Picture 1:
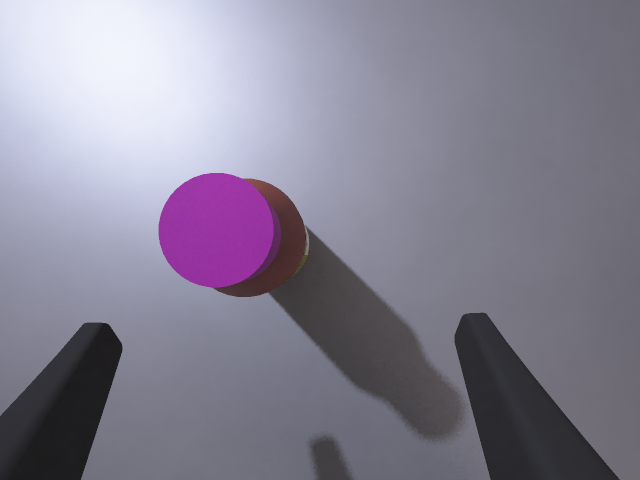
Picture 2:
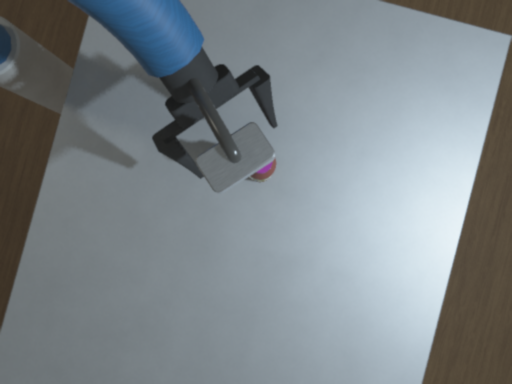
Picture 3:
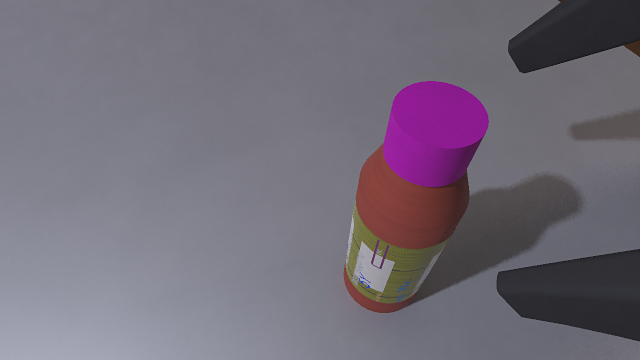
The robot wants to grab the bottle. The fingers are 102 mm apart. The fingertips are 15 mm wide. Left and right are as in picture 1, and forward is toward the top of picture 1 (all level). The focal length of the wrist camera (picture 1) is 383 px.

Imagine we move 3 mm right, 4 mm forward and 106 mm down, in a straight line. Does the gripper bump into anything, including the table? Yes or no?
Yes
